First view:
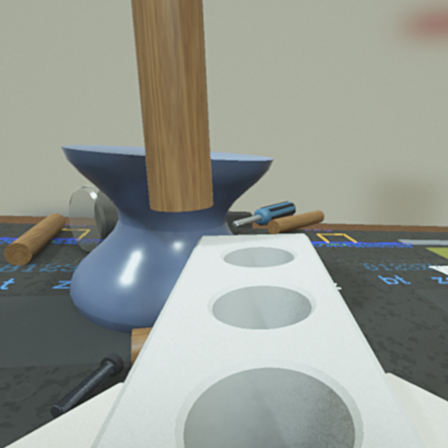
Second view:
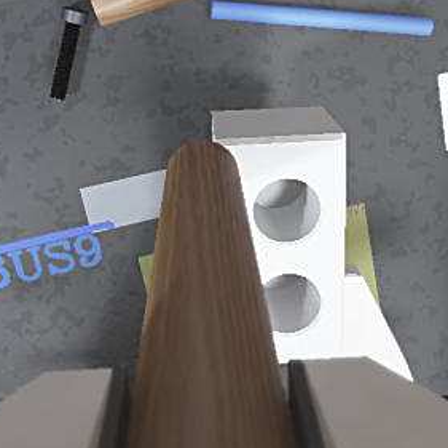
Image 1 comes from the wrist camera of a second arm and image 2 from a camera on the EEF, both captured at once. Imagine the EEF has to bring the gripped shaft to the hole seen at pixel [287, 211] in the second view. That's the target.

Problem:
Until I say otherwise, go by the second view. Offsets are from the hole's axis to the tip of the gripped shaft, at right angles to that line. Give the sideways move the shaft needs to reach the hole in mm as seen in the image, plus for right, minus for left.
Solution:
+16 mm
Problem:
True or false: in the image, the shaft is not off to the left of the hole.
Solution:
False
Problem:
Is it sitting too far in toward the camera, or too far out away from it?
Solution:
Too far in toward the camera
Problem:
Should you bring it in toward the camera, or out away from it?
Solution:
Out away from it
